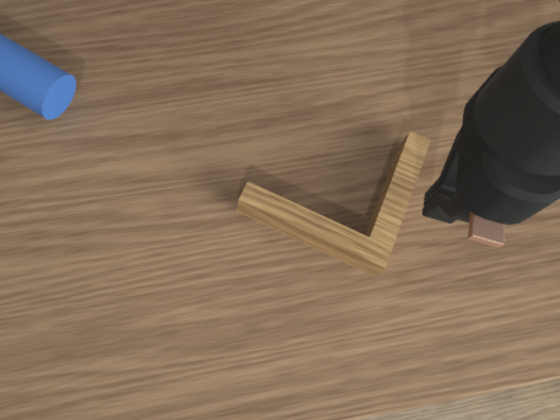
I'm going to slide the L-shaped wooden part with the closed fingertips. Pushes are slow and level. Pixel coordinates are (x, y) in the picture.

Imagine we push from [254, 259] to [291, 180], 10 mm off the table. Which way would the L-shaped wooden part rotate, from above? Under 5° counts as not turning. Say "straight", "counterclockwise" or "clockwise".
clockwise

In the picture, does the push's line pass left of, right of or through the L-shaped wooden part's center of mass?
Left of it
